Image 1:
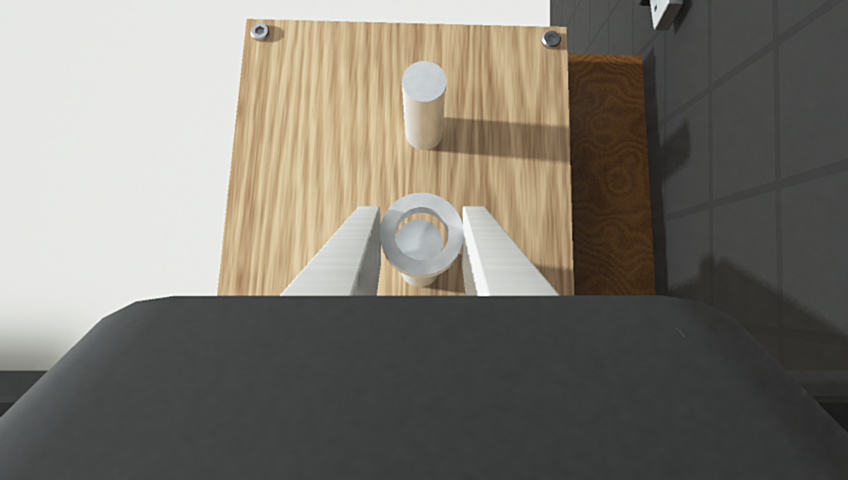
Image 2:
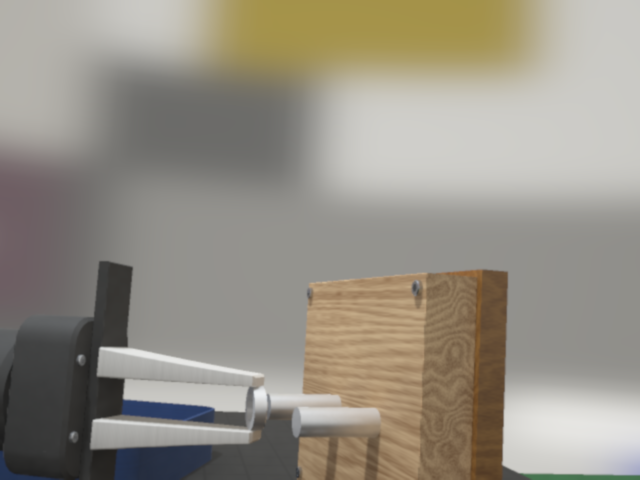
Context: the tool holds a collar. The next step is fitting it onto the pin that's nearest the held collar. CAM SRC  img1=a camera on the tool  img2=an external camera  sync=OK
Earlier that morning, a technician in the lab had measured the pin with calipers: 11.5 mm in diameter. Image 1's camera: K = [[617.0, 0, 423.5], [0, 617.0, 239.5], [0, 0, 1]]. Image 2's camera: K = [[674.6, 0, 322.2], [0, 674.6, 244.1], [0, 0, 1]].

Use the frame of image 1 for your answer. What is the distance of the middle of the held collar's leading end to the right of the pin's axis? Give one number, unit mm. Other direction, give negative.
0.6

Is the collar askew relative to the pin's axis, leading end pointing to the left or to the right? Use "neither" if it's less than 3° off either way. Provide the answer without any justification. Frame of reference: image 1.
neither
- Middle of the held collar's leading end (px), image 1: [421, 238]
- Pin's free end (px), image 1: [419, 242]
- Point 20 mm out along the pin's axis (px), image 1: [418, 220]
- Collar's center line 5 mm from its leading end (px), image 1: [421, 233]
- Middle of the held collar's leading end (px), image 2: [262, 408]
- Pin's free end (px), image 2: [267, 406]
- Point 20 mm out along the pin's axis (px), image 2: [223, 406]
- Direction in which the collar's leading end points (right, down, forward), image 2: [0.95, 0.08, 0.31]
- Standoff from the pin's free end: 2.6 mm
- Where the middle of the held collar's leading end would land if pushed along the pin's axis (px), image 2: [267, 408]
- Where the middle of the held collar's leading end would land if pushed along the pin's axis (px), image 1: [421, 240]
